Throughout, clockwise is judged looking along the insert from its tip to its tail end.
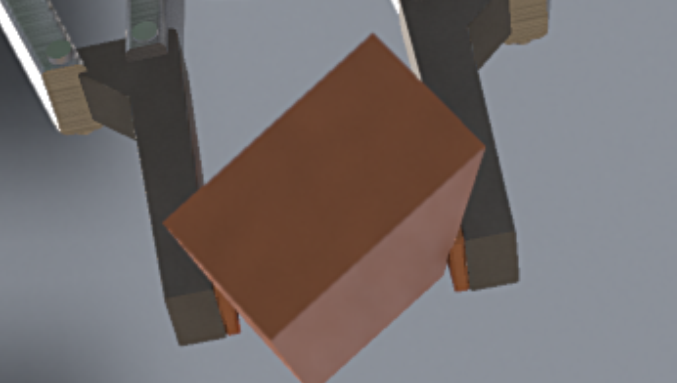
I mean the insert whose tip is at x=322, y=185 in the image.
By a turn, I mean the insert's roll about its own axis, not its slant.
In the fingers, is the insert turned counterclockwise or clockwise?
Counterclockwise
